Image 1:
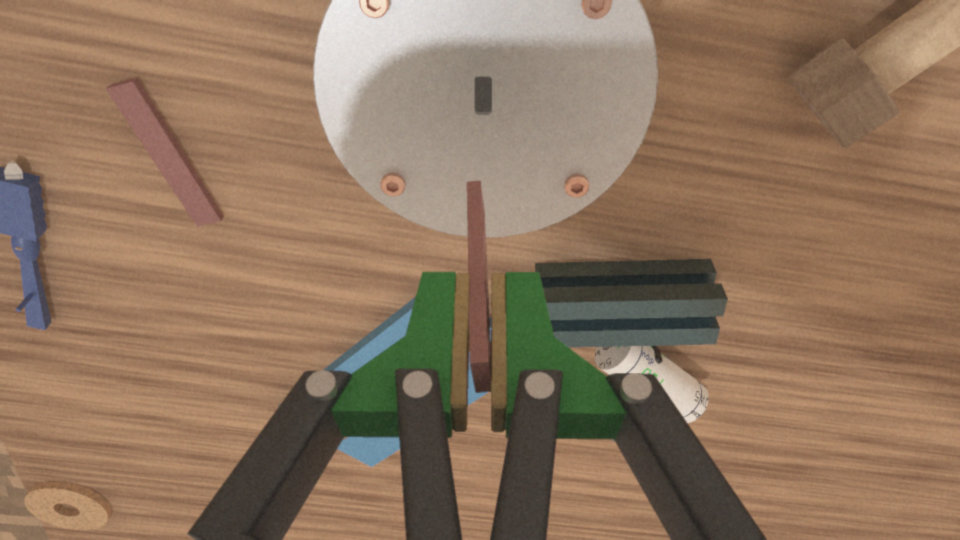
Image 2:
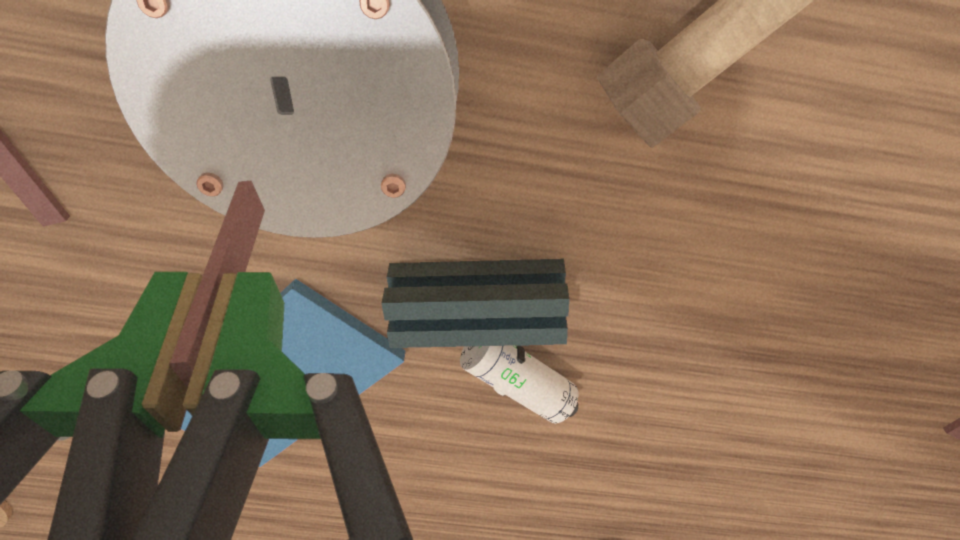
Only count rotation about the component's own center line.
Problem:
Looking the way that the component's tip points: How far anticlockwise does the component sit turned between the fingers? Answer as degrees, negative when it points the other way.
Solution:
5.9
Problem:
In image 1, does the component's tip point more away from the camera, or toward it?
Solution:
Away
